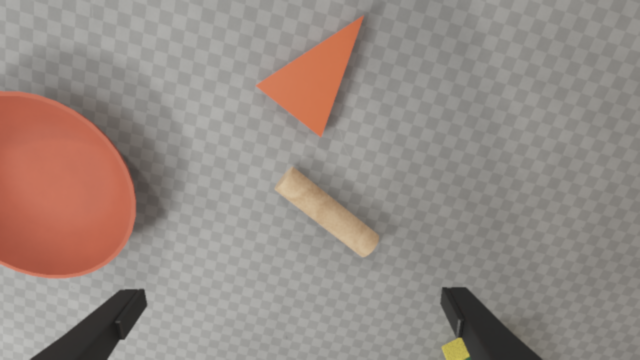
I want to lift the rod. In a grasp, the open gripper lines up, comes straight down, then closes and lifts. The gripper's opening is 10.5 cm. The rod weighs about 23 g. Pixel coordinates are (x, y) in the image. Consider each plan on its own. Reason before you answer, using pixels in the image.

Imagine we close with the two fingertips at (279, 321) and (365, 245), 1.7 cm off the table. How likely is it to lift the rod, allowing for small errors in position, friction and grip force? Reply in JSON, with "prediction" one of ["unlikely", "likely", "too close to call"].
Way in: a finger hits the rod at (369, 251).
Answer: {"prediction": "unlikely"}

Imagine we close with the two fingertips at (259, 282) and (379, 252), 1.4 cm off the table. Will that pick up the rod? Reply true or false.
Way in: clear.
The fingers overlap it by 0.6 cm from their tips.
They only catch its edge, so the first finger pushes it aside.
Answer: false

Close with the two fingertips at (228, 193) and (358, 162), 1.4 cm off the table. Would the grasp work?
Way in: clear.
The fingers overlap it by 0.9 cm from their tips.
They meet a corner or a slope.
That's too steep for friction to hold.
Answer: No

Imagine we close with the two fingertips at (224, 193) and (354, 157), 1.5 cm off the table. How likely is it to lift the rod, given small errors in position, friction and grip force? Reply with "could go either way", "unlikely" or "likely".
Way in: clear.
The fingers overlap it by 0.8 cm from their tips.
They meet a corner or a slope.
That's too steep for friction to hold.
Answer: unlikely
